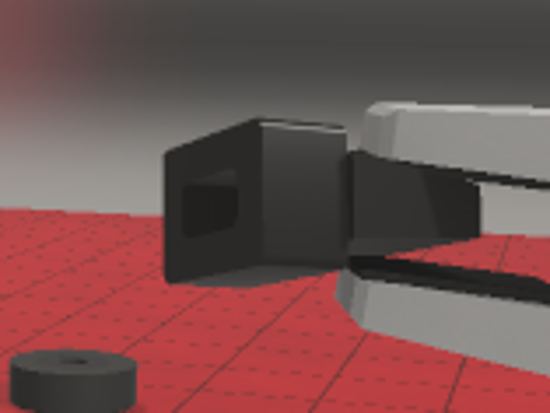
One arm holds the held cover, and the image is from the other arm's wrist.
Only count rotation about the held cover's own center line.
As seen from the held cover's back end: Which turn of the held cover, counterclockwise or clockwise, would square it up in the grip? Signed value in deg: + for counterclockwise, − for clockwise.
17
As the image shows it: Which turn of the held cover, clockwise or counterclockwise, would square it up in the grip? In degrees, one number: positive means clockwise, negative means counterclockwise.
17
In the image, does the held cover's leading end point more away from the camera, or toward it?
toward
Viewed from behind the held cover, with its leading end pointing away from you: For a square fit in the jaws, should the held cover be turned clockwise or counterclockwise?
counterclockwise
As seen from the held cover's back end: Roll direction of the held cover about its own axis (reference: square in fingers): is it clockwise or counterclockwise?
clockwise
